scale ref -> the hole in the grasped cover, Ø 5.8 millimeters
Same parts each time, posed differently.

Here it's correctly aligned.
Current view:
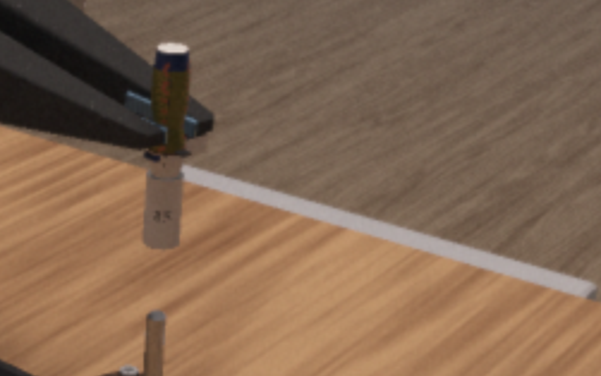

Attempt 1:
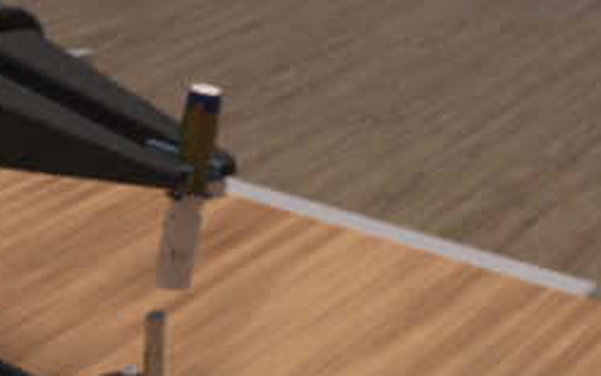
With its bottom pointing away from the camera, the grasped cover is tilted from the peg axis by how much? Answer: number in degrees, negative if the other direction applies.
-4
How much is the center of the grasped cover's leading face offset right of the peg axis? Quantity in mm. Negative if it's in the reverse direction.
3.6
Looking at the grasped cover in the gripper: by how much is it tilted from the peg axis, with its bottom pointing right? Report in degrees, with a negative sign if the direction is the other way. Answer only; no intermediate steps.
-6
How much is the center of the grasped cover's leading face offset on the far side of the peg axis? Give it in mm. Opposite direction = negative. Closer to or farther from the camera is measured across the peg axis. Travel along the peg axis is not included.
0.7

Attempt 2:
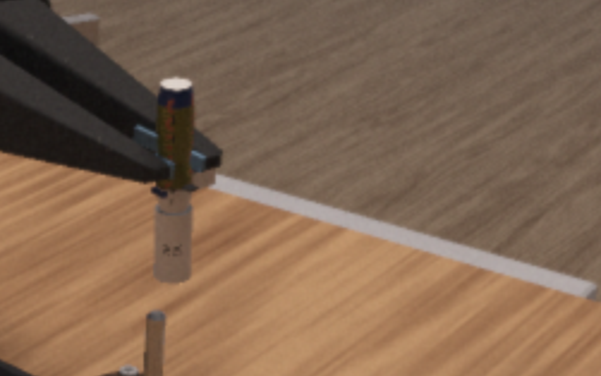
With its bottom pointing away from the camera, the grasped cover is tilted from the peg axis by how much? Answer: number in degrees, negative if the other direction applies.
2
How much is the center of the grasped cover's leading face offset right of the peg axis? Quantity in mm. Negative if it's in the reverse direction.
3.6
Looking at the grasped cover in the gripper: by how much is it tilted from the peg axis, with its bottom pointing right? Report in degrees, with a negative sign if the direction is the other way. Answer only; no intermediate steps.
2
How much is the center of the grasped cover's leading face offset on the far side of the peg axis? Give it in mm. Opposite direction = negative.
-3.2

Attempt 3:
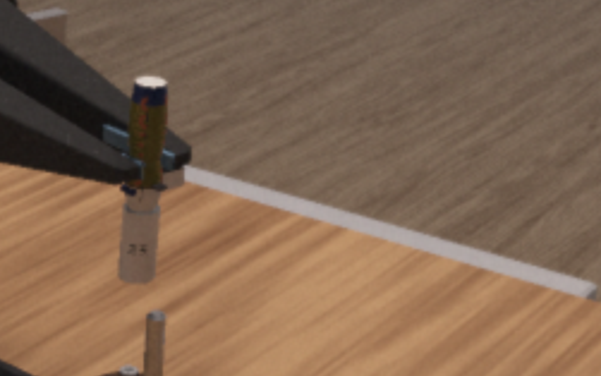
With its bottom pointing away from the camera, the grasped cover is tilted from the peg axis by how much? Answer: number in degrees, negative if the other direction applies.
0
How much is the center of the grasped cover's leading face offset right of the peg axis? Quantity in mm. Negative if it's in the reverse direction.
-6.0
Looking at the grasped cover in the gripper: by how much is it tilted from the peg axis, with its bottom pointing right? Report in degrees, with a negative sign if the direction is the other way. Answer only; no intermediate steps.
-1
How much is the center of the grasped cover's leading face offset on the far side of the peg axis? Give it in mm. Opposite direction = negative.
-3.7

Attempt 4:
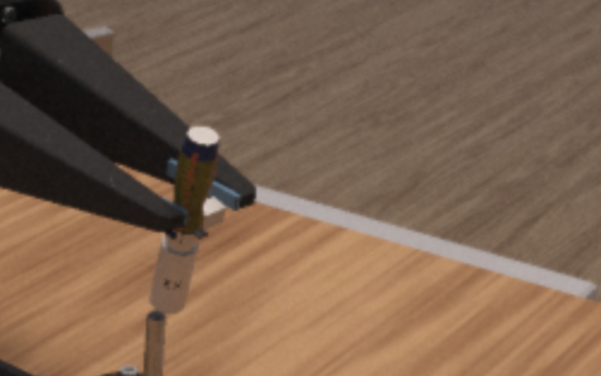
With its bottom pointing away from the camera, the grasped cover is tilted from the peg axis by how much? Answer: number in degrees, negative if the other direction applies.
14
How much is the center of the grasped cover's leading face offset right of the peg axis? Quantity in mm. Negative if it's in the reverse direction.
2.6
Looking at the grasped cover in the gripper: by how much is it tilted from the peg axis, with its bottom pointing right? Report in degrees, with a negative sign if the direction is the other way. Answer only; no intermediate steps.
-7
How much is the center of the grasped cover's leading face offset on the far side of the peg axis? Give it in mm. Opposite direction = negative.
0.4

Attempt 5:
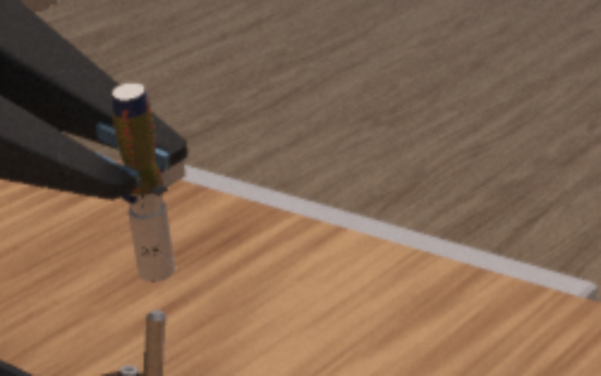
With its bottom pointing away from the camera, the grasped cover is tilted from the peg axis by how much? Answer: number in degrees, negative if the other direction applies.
10
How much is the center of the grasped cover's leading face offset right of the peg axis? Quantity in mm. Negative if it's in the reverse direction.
-0.6
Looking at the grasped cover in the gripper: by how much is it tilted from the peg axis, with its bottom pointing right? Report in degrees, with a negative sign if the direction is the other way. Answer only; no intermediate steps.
11
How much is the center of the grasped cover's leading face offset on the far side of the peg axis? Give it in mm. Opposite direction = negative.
-8.5

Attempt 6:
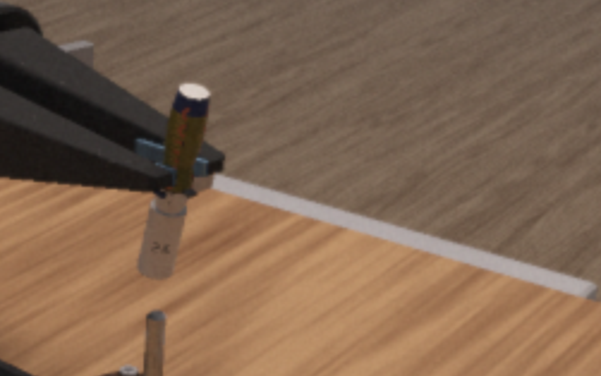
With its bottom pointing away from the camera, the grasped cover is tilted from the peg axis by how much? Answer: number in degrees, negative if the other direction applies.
8
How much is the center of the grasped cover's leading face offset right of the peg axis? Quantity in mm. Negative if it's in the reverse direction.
-1.2
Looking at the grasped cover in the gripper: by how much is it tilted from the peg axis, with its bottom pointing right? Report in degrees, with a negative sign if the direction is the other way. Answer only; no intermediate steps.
-8
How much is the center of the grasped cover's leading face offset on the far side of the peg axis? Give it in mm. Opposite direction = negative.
1.3
